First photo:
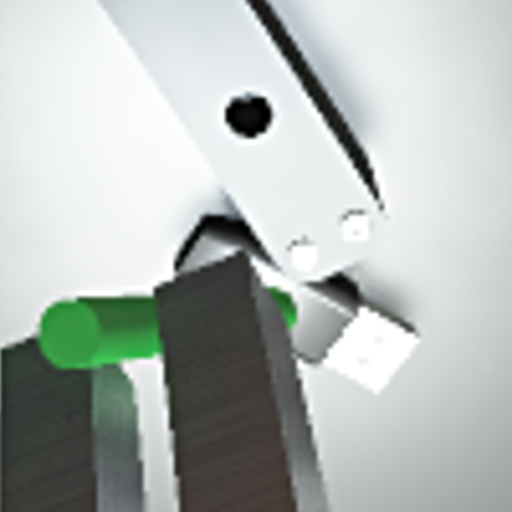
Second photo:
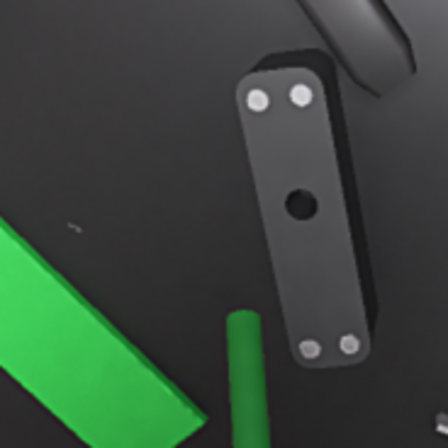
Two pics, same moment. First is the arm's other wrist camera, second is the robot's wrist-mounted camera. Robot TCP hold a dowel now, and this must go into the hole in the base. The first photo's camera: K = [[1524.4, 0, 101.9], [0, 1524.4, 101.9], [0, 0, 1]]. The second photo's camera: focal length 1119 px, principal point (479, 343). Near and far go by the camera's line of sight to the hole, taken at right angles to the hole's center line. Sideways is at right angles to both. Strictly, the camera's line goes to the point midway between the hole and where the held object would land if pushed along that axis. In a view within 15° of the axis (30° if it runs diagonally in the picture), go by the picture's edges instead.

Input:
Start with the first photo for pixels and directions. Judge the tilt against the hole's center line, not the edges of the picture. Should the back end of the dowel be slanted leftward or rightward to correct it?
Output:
It should be slanted rightward.

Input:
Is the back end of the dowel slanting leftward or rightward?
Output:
It slants leftward.

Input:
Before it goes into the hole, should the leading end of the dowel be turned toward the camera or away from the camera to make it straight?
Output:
toward

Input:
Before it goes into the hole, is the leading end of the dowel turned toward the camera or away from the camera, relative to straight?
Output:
away
